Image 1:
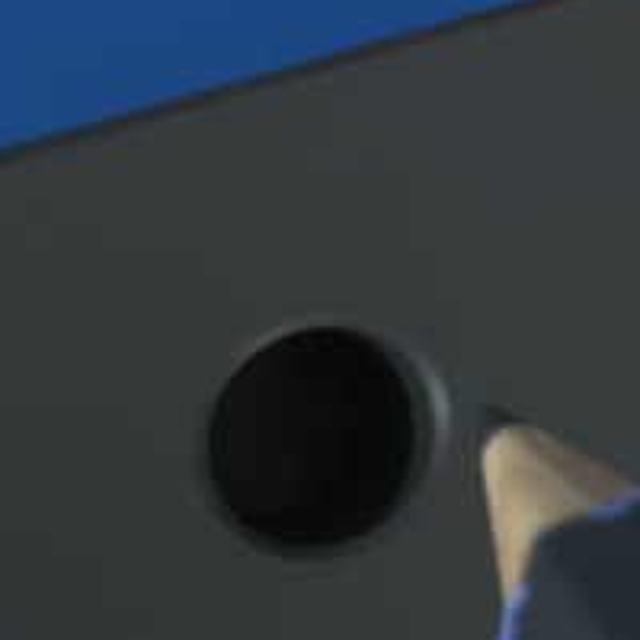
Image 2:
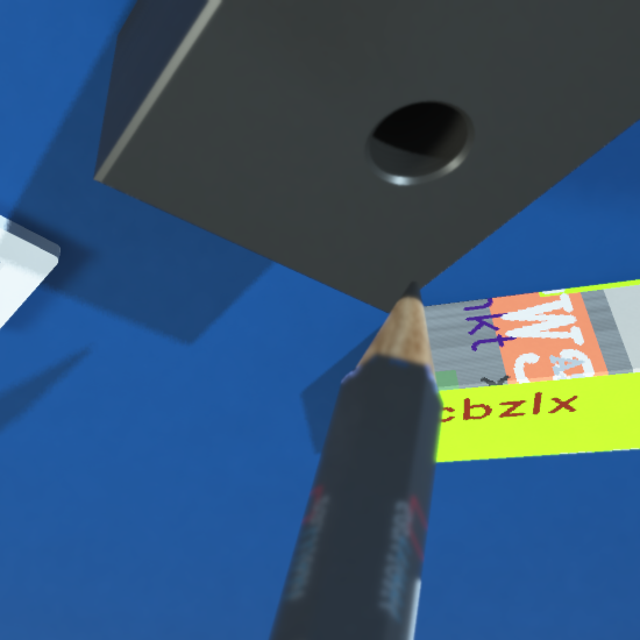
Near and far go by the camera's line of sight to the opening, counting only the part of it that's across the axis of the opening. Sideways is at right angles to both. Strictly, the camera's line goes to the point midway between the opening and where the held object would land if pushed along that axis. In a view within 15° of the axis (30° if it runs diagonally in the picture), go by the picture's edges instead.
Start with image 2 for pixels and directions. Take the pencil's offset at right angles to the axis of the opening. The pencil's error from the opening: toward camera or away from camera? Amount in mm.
Away from camera, 3.1 mm.

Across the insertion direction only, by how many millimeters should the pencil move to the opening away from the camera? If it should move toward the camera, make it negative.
-3.1 mm

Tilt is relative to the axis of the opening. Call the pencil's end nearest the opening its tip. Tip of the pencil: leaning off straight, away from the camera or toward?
Away

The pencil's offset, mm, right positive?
-3.8 mm

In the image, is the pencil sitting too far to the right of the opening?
No

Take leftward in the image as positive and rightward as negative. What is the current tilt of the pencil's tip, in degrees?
-10.3°
